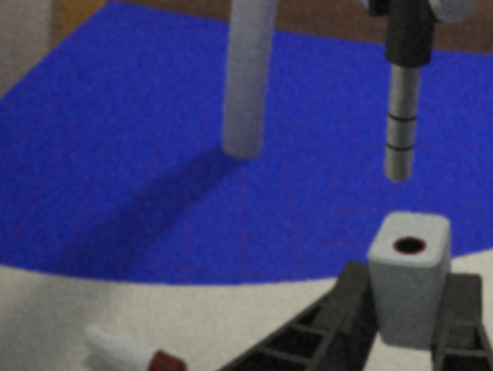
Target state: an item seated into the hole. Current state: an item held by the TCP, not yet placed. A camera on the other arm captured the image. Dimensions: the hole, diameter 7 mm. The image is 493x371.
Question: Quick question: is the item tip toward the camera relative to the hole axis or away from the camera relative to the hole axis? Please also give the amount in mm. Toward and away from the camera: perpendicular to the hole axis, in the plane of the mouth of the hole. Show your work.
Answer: Tip at [397, 176], hole at [409, 245]
Gap along the axis ≈ 23.6 mm
Pushed straight in, it lands at [403, 256]
Its miss has a component of 10.5 px toward the camera
Scale that way ≈ 2.18 px/mm
Offset = 10.5 / 2.18 = 4.8 mm
=> toward, 4.8 mm

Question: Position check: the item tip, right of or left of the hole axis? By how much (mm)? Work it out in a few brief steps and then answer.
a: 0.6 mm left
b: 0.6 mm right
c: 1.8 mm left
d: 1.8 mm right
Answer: Tip at [397, 176], hole at [409, 245]
Gap along the axis ≈ 23.6 mm
Pushed straight in, it lands at [403, 256]
Its miss has a component of 7.0 px left
Scale that way ≈ 3.95 px/mm
Offset = 7.0 / 3.95 = 1.8 mm
=> c

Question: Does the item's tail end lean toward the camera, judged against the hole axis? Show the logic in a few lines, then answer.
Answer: Tip at [397, 176]
30 mm back along its center line: [407, 58]
If it were straight, that would be at [392, 53]
The difference has a component of 3.7 px toward the camera
At about 1.05 px/mm, that's 3.7 / 1.05 = 3.5 mm
Its tail end leans asin(3.5 / 30) = 7° that way, so its tip points away from the camera
=> yes

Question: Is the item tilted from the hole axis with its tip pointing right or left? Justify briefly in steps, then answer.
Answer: Tip at [397, 176]
30 mm back along its center line: [407, 58]
If it were straight, that would be at [392, 53]
The difference has a component of 15.0 px right
At about 4.66 px/mm, that's 15.0 / 4.66 = 3.2 mm
Its tail end leans asin(3.2 / 30) = 6° that way, so its tip points left
=> left
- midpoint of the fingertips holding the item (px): [417, 16]
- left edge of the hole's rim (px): [396, 246]
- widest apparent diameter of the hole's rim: 27 px
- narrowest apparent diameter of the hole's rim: 15 px
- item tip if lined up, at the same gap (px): [404, 167]
